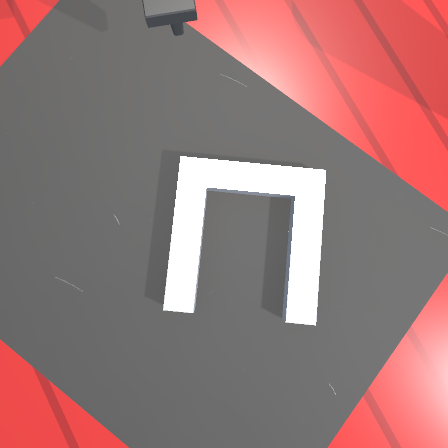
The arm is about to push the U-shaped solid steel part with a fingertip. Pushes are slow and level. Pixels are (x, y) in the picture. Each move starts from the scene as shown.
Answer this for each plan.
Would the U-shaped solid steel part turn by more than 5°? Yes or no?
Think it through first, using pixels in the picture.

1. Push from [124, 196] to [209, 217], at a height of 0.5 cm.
Center of mass: [247, 225]
Looking along the push, its line passes 0.1 cm right of the center of mass.
That leaves almost no lever to turn it.
Answer: No

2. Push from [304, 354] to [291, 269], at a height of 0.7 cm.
Center of mass: [247, 225]
Looking along the push, its line passes 2.8 cm right of the center of mass.
Pushing on the right turns it counterclockwise.
Answer: Yes

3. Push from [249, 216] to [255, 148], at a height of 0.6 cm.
Center of mass: [247, 225]
Looking along the push, its line passes 0.1 cm right of the center of mass.
That leaves almost no lever to turn it.
Answer: No

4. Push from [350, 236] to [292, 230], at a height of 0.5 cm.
Center of mass: [247, 225]
Looking along the push, its line passes 0.1 cm left of the center of mass.
That leaves almost no lever to turn it.
Answer: No

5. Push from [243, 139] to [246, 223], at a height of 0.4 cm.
Center of mass: [247, 225]
The line of the push goes through the center of mass.
That leaves almost no lever to turn it.
Answer: No
